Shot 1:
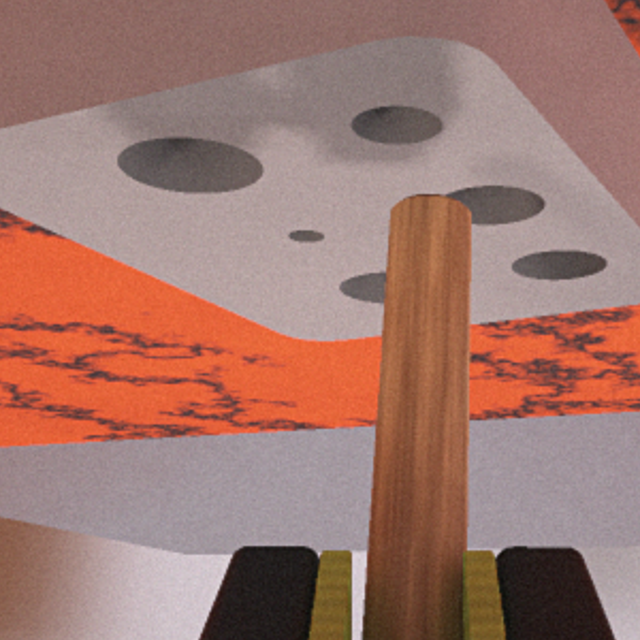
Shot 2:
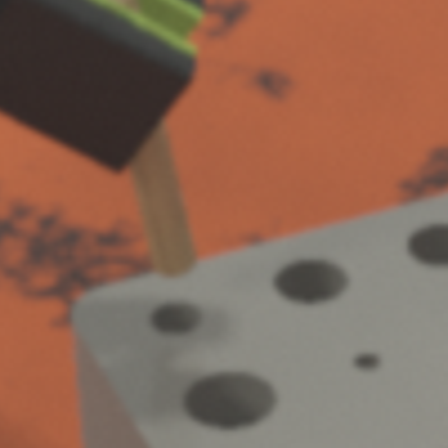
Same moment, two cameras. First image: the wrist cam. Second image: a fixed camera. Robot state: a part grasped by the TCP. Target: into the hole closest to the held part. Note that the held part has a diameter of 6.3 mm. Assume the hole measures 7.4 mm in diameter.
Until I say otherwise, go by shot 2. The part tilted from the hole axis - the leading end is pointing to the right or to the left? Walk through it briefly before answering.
Leading end at [175, 264]
20 mm back along its center line: [148, 150]
If it were straight, that would be at [167, 145]
The difference has a component of 19.1 px to the left
At about 7.37 px/mm, that's 19.1 / 7.37 = 2.6 mm
Its tail end leans asin(2.6 / 20) = 7° that way, so its leading end points to the right
Final answer: right
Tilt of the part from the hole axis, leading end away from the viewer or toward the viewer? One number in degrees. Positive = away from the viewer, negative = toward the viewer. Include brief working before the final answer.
If it were straight, the part would be seen about 54° from end-on
It's seen about 52° from end-on
Its tail end leans 54 - 52 = 2° toward the viewer, so its leading end points away from the viewer
Final answer: 2
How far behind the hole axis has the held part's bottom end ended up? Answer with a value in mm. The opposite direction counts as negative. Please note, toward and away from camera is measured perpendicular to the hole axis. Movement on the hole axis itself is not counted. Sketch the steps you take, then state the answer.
Shot 2: leading end at [175, 264], hole at [176, 318]
Shot 1: leading end at [431, 210], hole at [396, 125]
Let g be the gap along the axis, d the offset away from shot 2's camera, and s the offset to the right in shot 2
s ≈ 0.4 mm
In shot 2 it looks 7.3 mm out along the axis: 0.8 g + 0.6 d = 7.3
In shot 1 it looks 2.7 mm across the axis (right is positive): 0.99 d + 0.13 s = 2.7
Solving: g = 7.1 mm, d = 2.7 mm
Final answer: 2.7
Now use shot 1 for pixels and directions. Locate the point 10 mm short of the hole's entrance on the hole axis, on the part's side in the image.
[395, 247]
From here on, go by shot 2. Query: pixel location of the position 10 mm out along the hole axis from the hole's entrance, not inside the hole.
[172, 259]
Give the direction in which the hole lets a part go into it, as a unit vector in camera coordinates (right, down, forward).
[0.08, 0.87, 0.48]
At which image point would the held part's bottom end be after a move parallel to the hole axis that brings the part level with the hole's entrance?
[178, 306]
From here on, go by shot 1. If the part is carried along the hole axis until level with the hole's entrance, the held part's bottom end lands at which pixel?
[430, 126]
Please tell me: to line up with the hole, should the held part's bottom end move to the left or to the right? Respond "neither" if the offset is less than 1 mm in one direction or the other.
left
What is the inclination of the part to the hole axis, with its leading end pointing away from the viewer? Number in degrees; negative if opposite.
7
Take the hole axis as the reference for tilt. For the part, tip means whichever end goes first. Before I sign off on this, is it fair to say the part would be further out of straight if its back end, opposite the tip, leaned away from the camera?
No
